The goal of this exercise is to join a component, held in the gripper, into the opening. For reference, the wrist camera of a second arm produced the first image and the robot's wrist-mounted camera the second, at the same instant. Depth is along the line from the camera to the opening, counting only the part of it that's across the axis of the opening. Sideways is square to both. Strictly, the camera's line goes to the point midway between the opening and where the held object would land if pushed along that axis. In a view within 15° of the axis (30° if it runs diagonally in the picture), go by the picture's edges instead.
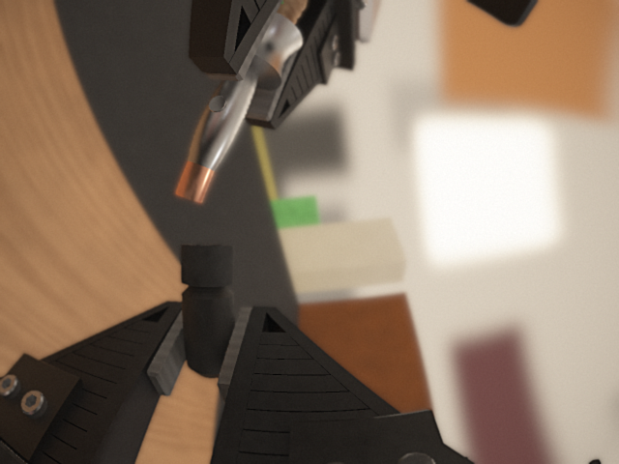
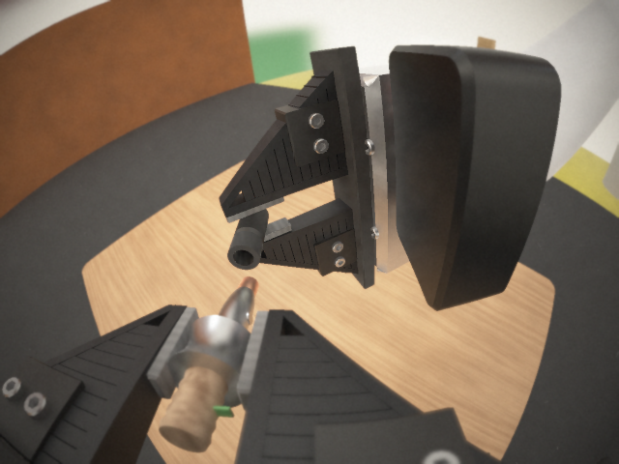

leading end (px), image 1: (188, 198)
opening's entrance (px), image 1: (207, 244)
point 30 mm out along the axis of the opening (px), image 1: (221, 88)
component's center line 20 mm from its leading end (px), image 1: (233, 94)
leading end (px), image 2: (249, 284)
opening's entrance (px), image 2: (243, 258)
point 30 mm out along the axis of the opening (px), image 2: (220, 352)
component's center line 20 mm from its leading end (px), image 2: (229, 329)
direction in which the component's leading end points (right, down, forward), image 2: [0.03, -0.28, 0.96]
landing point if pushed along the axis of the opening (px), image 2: (254, 264)
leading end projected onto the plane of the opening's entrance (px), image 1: (186, 244)
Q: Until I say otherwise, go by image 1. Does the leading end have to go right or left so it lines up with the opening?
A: right
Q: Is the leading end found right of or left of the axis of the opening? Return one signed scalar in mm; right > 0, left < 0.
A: -3.7
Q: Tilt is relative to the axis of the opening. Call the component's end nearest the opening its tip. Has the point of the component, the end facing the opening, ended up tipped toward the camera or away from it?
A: Away from it
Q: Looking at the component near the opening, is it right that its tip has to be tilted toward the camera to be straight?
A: Yes
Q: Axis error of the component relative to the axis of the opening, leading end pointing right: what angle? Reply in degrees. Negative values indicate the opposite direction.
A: -17.2
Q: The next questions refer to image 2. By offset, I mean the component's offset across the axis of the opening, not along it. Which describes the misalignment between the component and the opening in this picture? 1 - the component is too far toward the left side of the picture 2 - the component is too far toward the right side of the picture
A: 2
